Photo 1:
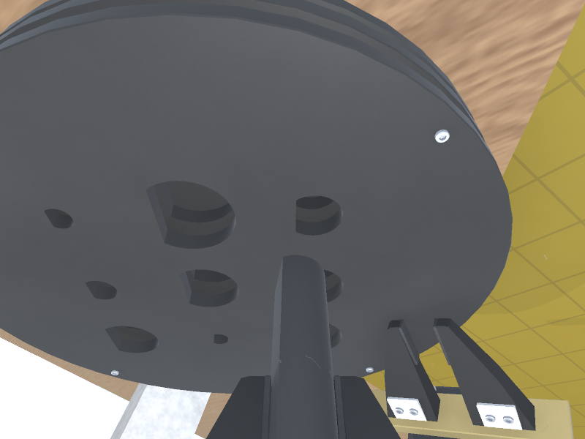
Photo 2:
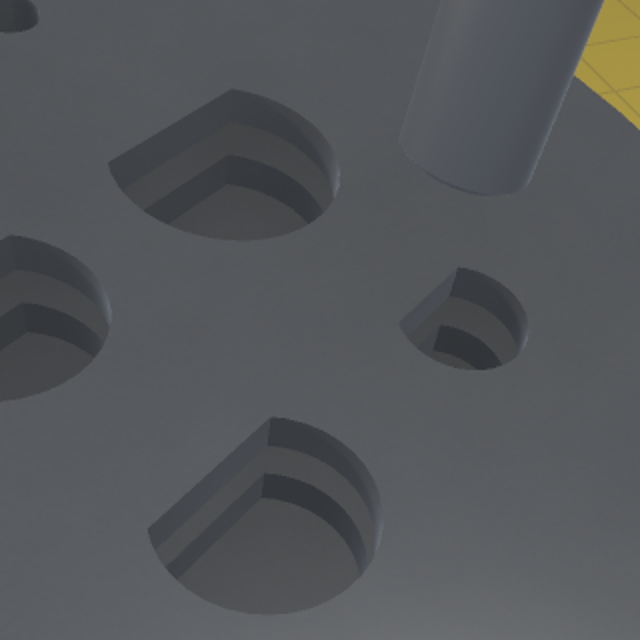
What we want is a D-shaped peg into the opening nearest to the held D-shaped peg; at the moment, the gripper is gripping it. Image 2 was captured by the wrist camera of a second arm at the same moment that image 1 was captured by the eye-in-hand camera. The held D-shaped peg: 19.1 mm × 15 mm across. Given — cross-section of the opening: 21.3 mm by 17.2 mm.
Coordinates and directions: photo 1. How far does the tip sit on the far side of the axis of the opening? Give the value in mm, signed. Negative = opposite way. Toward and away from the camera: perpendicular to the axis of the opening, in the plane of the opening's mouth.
-0.4

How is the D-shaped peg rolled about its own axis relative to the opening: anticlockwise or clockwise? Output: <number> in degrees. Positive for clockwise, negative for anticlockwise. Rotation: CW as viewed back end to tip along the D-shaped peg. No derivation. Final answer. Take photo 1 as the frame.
11

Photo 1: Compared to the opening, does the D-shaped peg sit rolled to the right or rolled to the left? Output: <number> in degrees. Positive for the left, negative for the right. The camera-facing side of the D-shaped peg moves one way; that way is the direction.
-11

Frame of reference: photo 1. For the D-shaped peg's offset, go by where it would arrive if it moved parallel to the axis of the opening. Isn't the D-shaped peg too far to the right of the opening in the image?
No

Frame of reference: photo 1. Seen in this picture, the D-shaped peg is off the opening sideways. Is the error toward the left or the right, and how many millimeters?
Toward the left, 7.2 mm

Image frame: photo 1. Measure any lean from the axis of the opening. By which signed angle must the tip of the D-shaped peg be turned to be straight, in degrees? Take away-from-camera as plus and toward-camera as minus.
-12°

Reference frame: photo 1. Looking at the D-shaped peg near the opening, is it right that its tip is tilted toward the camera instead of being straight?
No
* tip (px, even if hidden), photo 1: (295, 275)
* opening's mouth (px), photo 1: (313, 216)
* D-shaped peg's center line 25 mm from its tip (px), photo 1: (295, 337)
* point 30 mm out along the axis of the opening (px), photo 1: (318, 285)
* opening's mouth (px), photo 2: (463, 316)
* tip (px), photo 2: (462, 158)
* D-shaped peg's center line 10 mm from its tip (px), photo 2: (486, 91)
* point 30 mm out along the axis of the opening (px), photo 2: (513, 164)
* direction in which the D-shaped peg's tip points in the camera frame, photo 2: [-0.34, 0.67, 0.66]
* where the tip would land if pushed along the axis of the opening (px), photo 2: (425, 291)
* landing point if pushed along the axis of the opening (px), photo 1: (294, 216)

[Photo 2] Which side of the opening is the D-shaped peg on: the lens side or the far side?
the far side

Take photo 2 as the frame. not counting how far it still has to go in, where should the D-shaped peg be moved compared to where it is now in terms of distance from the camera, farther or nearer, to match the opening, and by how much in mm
nearer, 2.7 mm
